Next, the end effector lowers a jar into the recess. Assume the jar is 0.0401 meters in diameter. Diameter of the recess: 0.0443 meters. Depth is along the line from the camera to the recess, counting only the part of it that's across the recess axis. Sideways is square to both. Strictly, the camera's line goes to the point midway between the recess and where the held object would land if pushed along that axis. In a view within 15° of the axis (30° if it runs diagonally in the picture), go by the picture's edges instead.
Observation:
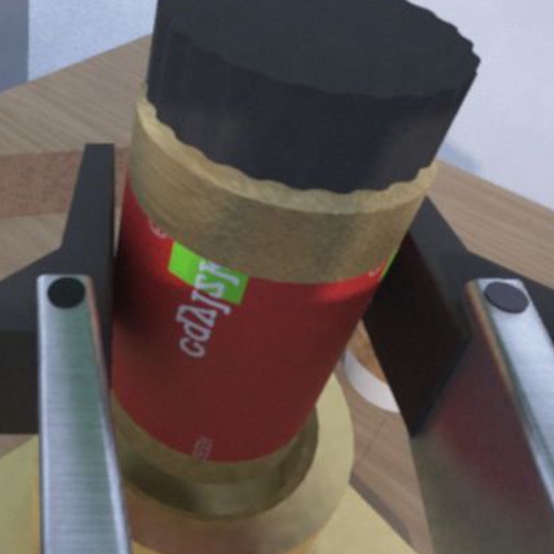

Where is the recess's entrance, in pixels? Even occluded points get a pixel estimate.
(198, 393)

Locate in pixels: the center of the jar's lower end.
(199, 387)

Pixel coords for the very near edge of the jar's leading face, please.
(173, 470)

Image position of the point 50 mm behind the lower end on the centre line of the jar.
(258, 195)

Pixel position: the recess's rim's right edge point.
(307, 435)

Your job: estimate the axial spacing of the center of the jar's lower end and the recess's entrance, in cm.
0.18 cm

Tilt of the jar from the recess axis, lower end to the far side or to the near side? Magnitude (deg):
0 degrees
